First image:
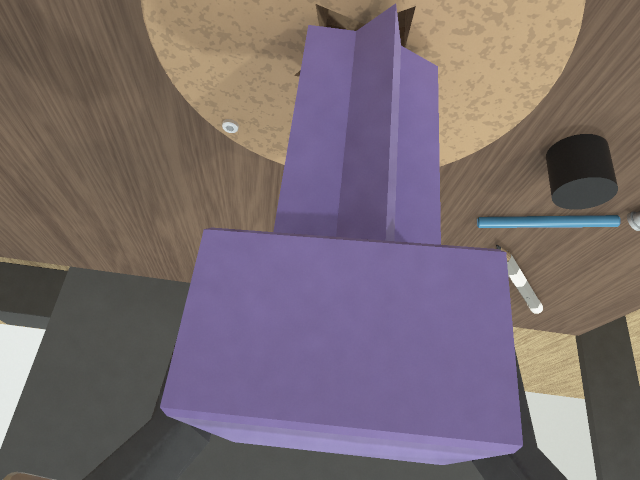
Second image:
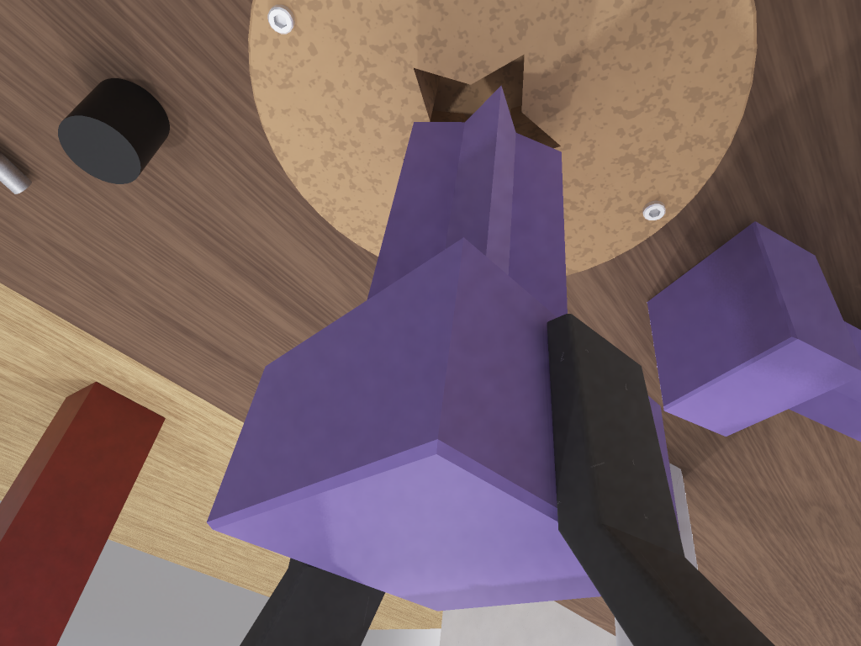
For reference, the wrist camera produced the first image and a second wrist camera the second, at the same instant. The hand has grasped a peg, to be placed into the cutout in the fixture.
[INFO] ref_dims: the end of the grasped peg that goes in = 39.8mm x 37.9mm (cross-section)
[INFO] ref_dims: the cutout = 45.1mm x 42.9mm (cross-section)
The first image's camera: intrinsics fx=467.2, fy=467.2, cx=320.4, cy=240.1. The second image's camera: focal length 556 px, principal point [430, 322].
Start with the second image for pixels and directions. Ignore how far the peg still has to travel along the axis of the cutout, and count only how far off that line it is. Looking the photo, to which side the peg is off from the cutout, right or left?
Right

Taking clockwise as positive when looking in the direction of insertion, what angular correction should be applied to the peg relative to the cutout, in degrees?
17°

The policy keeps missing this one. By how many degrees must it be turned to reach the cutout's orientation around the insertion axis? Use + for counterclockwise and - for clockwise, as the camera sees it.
-17°

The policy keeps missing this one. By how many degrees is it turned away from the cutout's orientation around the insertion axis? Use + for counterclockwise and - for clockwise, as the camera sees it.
17°

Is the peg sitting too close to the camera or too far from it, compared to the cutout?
Too far
